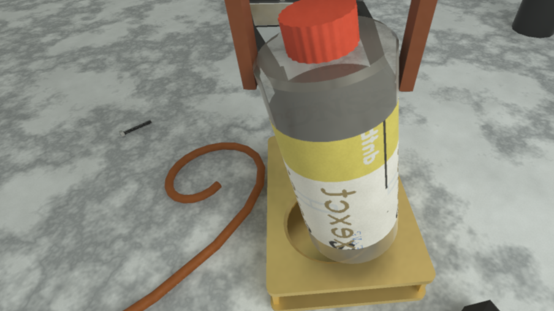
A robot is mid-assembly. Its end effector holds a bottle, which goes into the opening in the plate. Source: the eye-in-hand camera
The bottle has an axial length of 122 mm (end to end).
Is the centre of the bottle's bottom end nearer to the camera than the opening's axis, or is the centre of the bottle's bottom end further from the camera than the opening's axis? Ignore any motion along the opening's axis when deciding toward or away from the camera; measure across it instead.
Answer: nearer
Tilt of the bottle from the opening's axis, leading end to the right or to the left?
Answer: right
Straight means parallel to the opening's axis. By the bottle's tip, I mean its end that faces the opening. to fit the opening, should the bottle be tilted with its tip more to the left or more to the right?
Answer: left
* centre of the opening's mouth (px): (329, 220)
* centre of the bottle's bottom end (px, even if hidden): (352, 224)
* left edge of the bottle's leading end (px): (312, 223)
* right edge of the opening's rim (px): (372, 225)
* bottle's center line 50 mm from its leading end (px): (342, 164)
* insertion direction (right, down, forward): [0.02, 0.71, 0.70]
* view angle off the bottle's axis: 33 degrees
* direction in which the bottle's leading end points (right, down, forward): [0.19, 0.70, 0.68]
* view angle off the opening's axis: 34 degrees
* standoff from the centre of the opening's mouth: 9.9 mm
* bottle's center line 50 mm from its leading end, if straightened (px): (360, 163)
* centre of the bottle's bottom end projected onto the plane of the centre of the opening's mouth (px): (350, 233)
